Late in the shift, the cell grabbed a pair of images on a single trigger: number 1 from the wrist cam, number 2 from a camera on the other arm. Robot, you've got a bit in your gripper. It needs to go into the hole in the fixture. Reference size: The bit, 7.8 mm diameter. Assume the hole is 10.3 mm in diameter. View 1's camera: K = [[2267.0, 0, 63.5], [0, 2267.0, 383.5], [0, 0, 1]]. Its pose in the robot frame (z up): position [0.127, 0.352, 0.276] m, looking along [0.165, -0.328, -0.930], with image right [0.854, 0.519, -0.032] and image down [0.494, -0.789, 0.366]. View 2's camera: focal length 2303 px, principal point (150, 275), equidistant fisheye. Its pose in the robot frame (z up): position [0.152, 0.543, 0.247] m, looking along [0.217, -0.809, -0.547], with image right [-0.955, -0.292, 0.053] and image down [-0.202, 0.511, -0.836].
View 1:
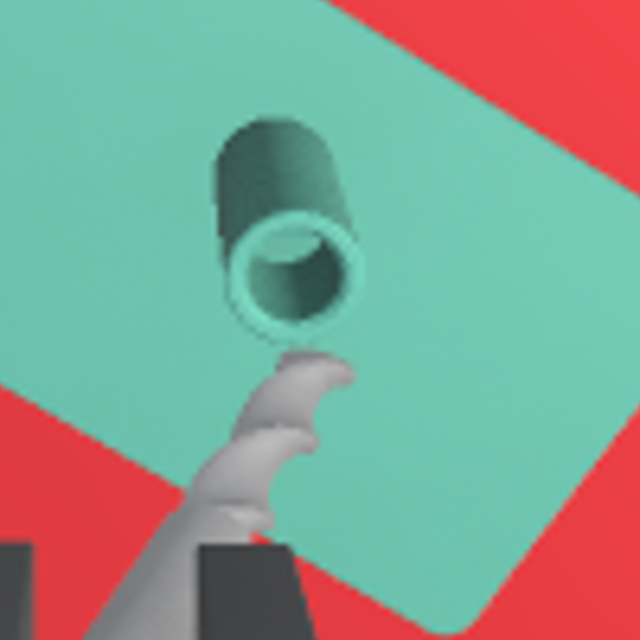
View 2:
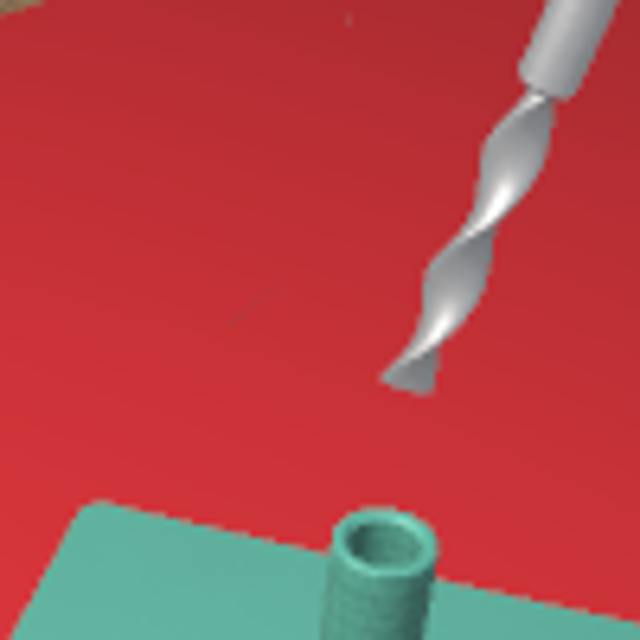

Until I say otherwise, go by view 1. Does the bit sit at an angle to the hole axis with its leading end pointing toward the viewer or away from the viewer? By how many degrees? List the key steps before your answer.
Leading end at (317, 367)
50 mm back along its center line: (197, 560)
If it were straight, that would be at (365, 603)
The difference has a component of 62.2 px toward the viewer
At about 11.74 px/mm, that's 62.2 / 11.74 = 5.3 mm
Its back end leans asin(5.3 / 50) = 6° that way, so its leading end points away from the viewer
Final answer: away, 6 deg
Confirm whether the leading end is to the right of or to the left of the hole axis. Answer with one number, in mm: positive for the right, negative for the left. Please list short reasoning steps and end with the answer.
Leading end at (317, 367), hole at (294, 280)
Gap along the axis ≈ 27.5 mm
Pushed straight in, it lands at (299, 276)
Its miss has a component of 5.7 px to the right
Scale that way ≈ 9.3 px/mm
Offset = 5.7 / 9.3 = 0.6 mm
Final answer: 0.6
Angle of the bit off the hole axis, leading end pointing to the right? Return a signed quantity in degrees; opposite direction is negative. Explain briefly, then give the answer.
Leading end at (317, 367)
50 mm back along its center line: (197, 560)
If it were straight, that would be at (365, 603)
The difference has a component of 156.2 px to the left
At about 13.09 px/mm, that's 156.2 / 13.09 = 11.9 mm
Its back end leans asin(11.9 / 50) = 14° that way, so its leading end points to the right
Final answer: 14
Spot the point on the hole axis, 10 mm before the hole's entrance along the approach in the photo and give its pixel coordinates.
(300, 311)
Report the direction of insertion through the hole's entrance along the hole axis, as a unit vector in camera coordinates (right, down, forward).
[0.03, -0.37, 0.93]
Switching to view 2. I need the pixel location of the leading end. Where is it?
(406, 383)
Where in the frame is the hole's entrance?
(386, 540)
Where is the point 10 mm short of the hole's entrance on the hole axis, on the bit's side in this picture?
(394, 484)
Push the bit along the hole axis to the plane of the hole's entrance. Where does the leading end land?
(383, 542)
